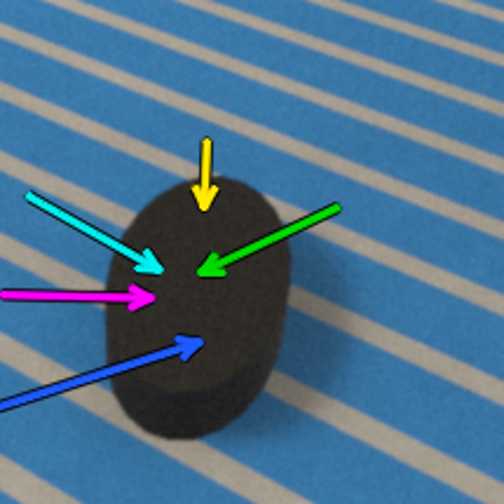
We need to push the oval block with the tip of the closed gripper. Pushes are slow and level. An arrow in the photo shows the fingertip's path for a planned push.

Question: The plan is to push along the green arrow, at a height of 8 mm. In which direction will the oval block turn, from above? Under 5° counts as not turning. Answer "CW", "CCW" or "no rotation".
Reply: CCW
